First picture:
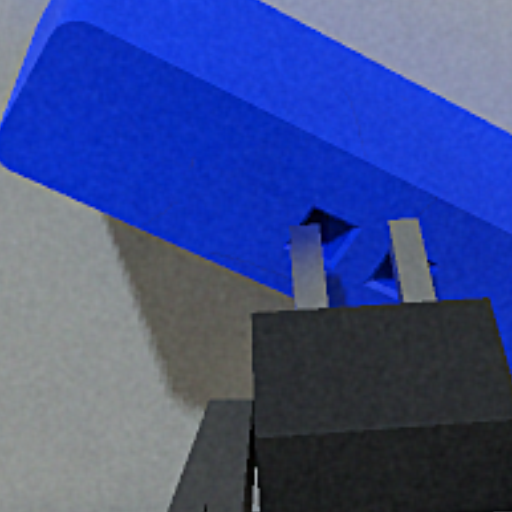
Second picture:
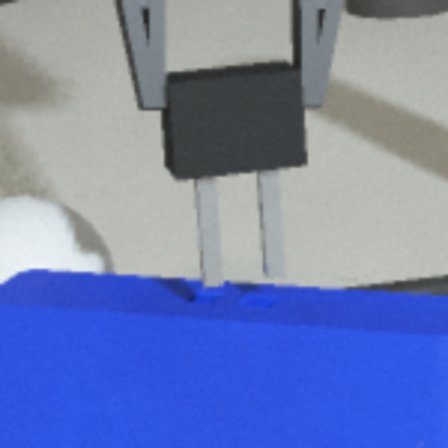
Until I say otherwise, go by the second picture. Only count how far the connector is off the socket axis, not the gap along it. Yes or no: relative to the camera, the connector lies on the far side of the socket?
No
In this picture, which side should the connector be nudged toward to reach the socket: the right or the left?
It should be nudged toward the left.
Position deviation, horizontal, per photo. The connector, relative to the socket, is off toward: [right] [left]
Right
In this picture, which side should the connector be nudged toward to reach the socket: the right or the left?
It should be nudged toward the left.
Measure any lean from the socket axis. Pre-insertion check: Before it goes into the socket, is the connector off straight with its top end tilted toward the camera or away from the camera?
Its top end is tilted 2° away from the camera.
